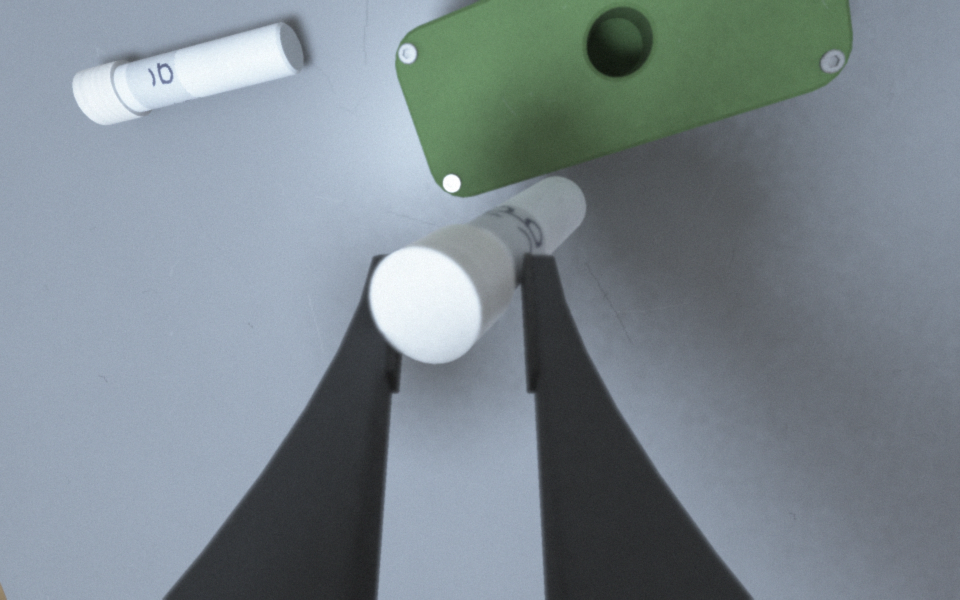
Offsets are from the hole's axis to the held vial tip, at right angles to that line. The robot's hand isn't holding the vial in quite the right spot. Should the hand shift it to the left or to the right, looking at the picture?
It should shift it to the right.
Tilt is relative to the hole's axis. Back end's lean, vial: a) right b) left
b
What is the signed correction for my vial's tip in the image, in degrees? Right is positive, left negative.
-12°
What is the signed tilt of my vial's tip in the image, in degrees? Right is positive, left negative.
12°
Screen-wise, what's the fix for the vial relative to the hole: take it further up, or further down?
Take it further up on the screen.
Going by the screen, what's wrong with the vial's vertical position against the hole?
It's low
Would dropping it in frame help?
No
